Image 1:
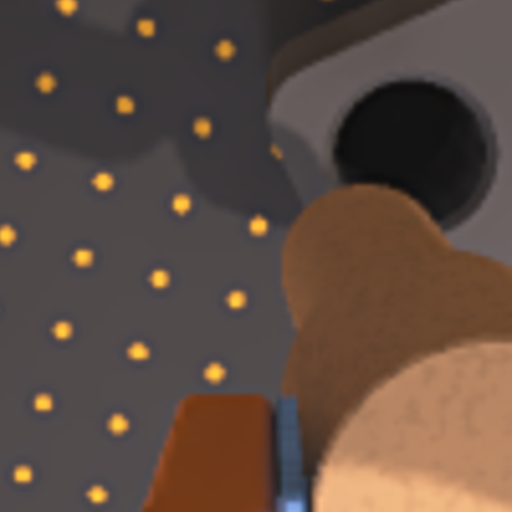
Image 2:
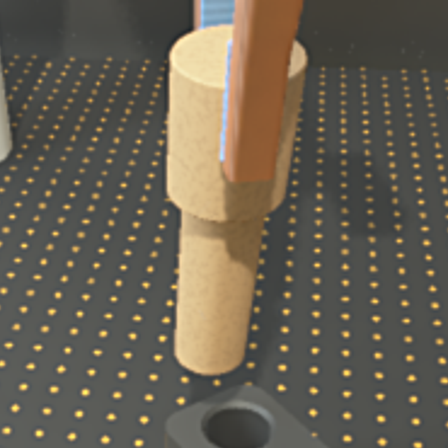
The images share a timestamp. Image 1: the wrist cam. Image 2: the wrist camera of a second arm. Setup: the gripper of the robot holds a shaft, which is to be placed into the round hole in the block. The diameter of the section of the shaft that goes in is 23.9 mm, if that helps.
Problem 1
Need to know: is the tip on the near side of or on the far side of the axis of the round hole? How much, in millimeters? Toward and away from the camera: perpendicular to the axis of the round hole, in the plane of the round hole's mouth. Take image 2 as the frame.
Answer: 6.5 mm to the far side
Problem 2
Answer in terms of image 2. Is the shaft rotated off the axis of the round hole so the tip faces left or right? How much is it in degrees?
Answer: 1° left
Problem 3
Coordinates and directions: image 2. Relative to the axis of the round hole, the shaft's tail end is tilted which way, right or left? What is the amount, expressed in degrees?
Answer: 1° right
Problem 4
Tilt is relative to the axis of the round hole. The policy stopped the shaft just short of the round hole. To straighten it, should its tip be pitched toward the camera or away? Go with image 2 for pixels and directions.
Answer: Its tip should be pitched toward the camera.
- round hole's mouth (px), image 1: (410, 156)
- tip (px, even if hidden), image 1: (360, 262)
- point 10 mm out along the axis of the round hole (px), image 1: (417, 168)
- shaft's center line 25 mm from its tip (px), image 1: (386, 309)
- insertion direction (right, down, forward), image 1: [0.03, -0.19, 0.98]
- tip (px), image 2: (209, 354)
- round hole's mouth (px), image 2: (238, 426)
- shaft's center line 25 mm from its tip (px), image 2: (215, 292)
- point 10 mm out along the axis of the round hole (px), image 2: (241, 405)
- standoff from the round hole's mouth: 25.5 mm
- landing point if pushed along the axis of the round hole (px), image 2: (205, 411)
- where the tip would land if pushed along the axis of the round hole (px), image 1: (350, 221)
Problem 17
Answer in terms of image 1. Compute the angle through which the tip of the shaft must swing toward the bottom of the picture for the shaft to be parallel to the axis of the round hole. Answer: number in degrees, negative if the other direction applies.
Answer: 0
